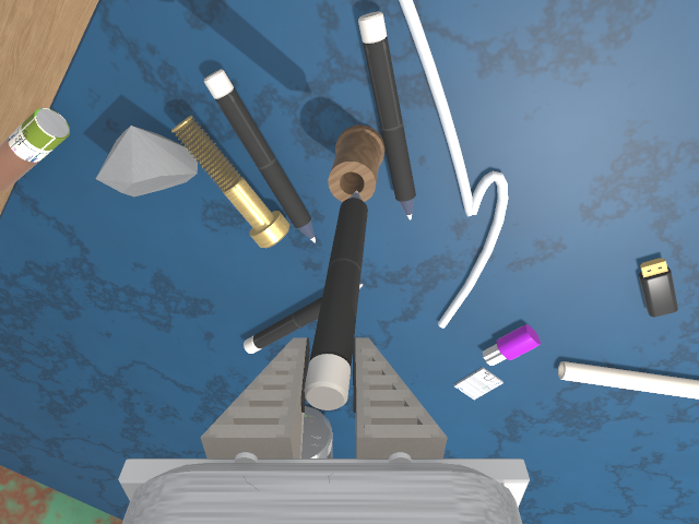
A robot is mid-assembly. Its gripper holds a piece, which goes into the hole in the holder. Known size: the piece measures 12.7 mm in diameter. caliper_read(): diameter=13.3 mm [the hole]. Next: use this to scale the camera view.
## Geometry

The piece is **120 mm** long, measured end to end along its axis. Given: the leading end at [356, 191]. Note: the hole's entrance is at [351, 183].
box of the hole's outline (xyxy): [339, 172, 364, 194]
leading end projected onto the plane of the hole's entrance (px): [361, 172]
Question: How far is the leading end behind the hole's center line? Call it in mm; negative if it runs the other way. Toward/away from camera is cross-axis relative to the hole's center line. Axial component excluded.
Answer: -7.7
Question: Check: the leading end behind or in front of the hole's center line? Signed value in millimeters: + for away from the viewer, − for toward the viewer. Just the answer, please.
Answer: -7.7
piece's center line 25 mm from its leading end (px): [352, 219]
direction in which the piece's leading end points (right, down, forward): [0.09, -0.60, 0.79]
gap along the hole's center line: 21.1 mm
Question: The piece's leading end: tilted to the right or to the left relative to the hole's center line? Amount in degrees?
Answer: 2° left
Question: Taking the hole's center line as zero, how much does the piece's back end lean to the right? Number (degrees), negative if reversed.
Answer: +2
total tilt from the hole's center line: 2°
